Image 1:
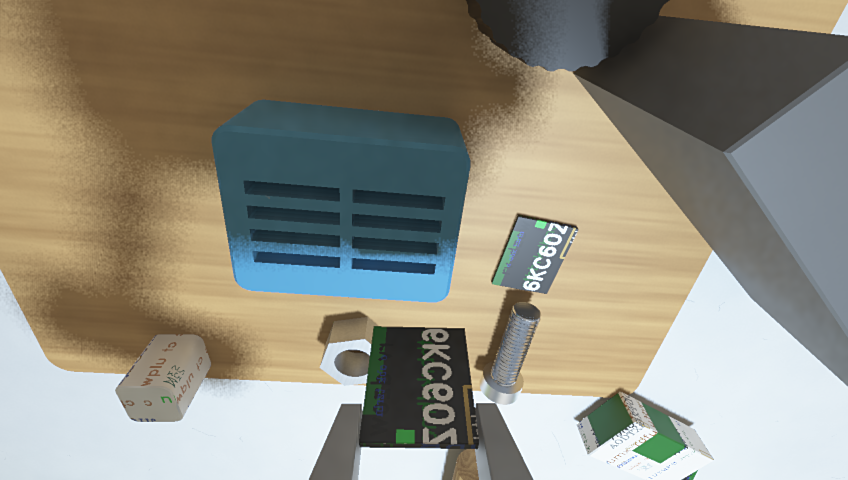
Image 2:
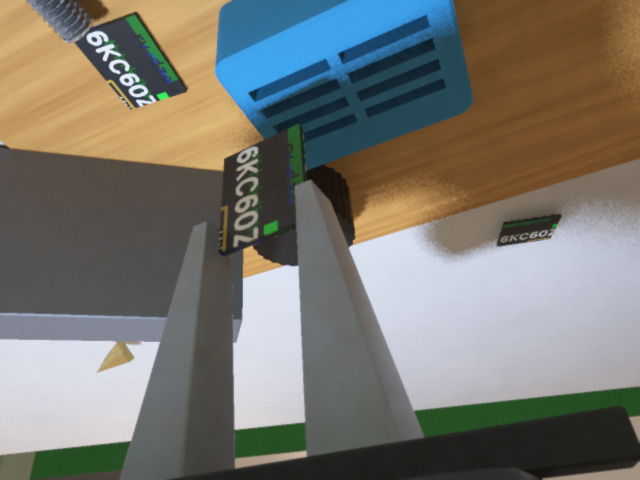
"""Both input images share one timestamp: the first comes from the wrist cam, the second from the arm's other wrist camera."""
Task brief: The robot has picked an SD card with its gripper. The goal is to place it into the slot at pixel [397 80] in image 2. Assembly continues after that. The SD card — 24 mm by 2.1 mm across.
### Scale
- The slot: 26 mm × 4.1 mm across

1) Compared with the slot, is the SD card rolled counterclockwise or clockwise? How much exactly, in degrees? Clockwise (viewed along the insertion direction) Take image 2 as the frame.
3.5° counterclockwise

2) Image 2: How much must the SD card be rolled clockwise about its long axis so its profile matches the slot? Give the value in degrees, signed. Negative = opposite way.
3.5

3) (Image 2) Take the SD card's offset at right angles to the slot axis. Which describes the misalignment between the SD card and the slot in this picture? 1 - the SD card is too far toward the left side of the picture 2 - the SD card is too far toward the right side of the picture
1

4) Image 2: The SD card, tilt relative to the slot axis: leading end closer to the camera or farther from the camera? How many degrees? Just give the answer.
2.3° farther

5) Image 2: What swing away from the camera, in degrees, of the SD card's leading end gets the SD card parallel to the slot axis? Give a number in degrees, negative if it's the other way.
-2.3

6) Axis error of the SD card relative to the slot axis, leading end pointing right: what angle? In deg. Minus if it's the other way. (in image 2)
0.0

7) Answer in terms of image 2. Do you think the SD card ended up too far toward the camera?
Yes

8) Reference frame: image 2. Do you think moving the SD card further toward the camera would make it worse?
Yes
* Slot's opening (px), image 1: [293, 215]
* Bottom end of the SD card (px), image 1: [419, 329]
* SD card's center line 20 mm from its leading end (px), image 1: [419, 394]
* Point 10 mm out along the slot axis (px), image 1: [284, 233]
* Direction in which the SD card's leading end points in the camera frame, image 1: [-0.01, -0.55, 0.84]
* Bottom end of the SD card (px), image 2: [262, 143]
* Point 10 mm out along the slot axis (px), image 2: [403, 102]
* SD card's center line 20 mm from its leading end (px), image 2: [262, 199]
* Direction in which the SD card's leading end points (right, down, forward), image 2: [-0.07, -0.81, 0.58]
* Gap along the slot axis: 24.4 mm
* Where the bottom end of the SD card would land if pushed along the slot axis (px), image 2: [261, 84]
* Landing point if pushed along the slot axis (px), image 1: [418, 275]

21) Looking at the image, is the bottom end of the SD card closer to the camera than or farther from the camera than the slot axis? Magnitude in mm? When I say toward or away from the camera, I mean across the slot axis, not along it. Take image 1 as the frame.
12.1 mm farther

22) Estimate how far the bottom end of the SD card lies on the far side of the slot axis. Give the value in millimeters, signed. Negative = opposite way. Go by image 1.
12.1
